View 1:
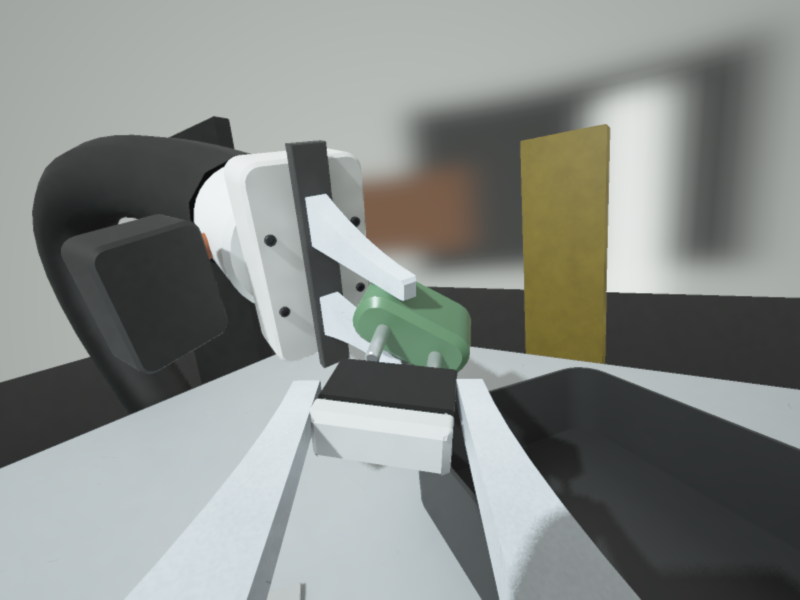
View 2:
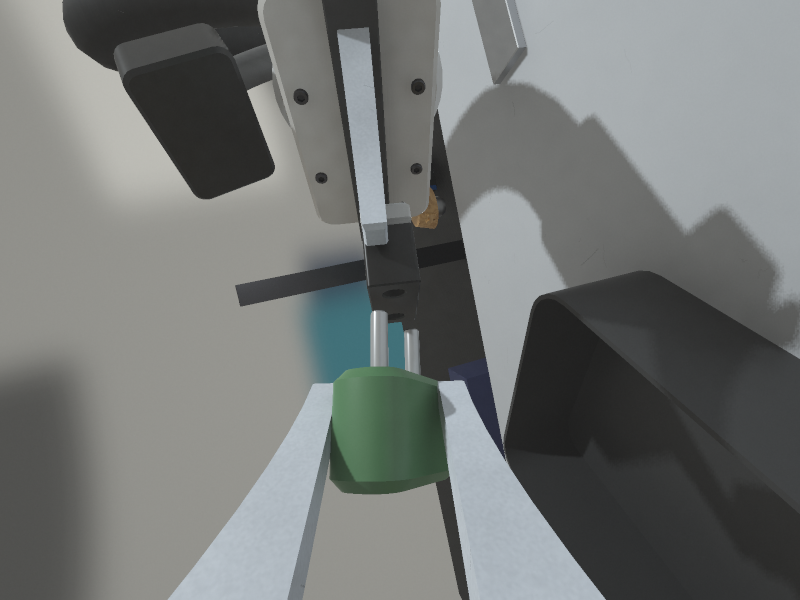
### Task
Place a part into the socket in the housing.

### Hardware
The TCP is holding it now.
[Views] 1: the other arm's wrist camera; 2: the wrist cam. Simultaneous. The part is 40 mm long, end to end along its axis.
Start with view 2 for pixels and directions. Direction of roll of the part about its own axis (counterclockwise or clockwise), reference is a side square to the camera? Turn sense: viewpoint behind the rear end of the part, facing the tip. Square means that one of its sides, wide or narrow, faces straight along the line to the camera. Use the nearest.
counterclockwise
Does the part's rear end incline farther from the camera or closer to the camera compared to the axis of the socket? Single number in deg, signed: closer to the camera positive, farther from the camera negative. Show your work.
If it were straight, the part would be seen about 73° from end-on
It's seen about 73° from end-on
Its rear end leans 73 - 73 = 0°
So: 0
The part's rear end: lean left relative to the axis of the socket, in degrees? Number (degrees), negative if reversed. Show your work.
Tip at (396, 321)
30 mm back along its center line: (398, 437)
If it were straight, that would be at (410, 436)
The difference has a component of 11.9 px left
At about 4.04 px/mm, that's 11.9 / 4.04 = 2.9 mm
Its rear end leans asin(2.9 / 30) = 6° that way, so its tip points right
So: 6
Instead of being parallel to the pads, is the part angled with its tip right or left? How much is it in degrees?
0 deg
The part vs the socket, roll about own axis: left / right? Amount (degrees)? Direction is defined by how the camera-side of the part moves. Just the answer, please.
left, 27 deg
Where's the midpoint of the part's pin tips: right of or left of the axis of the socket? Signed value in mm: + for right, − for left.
0.0
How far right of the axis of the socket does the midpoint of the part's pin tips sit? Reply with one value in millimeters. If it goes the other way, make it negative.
0.0
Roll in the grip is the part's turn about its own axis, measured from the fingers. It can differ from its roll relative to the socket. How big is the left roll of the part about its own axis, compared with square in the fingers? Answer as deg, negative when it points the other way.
27
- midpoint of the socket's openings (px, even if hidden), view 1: (397, 382)
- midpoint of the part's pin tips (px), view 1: (401, 373)
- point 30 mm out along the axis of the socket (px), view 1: (414, 332)
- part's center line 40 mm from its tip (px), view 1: (419, 305)
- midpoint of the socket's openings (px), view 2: (394, 306)
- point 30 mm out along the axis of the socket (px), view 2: (408, 418)
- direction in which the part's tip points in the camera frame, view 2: [-0.02, -0.94, 0.35]
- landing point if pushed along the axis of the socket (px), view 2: (394, 306)
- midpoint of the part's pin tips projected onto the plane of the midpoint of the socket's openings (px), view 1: (398, 382)
